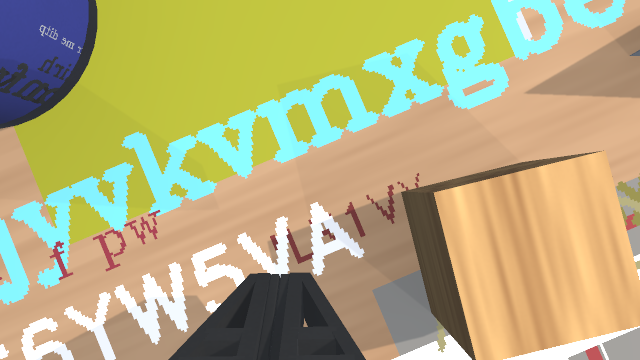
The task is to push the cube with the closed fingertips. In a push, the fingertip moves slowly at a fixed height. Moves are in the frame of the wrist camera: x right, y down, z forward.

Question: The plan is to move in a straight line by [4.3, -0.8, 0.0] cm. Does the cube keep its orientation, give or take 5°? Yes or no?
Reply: Yes
